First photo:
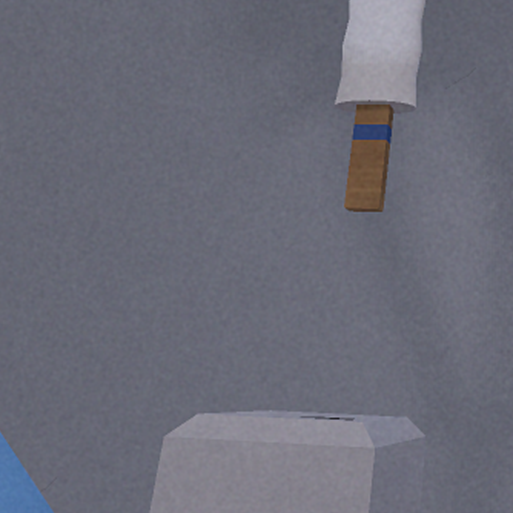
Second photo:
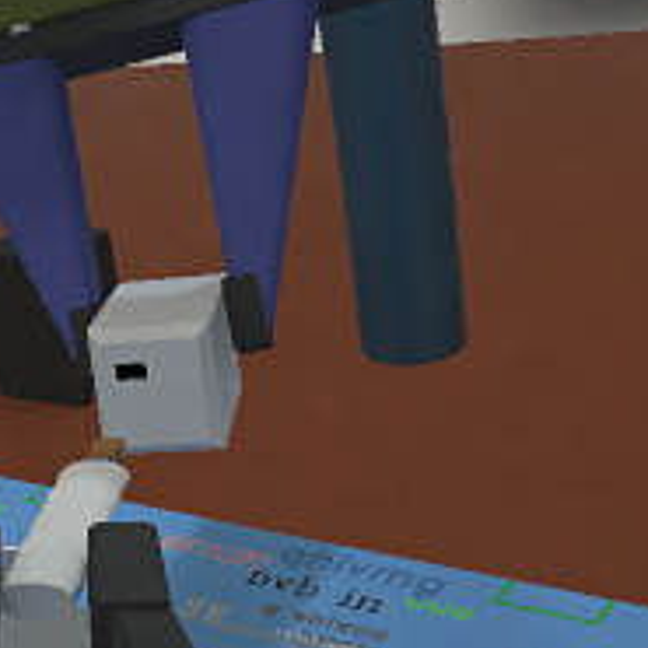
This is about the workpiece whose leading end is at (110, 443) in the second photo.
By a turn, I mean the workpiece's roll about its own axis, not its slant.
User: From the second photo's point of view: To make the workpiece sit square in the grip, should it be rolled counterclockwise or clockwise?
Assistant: clockwise
